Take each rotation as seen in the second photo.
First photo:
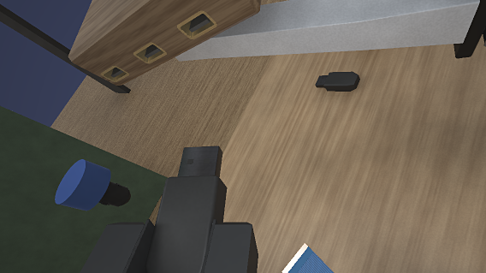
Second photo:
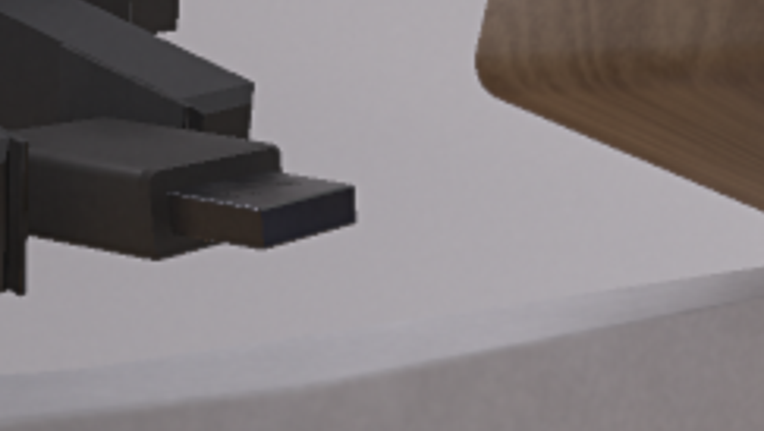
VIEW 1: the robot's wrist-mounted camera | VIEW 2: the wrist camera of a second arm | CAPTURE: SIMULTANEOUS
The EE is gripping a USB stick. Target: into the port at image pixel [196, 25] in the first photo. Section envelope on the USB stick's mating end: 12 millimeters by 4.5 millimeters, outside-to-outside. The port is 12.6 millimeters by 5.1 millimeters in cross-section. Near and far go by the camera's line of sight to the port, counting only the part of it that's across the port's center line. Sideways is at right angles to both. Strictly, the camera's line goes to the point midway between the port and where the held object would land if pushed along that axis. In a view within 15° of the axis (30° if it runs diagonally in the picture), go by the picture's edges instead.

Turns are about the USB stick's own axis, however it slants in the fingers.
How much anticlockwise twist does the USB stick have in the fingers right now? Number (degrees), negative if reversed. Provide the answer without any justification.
-4
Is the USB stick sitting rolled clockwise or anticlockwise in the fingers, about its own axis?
Clockwise
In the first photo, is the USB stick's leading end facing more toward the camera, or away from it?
Away
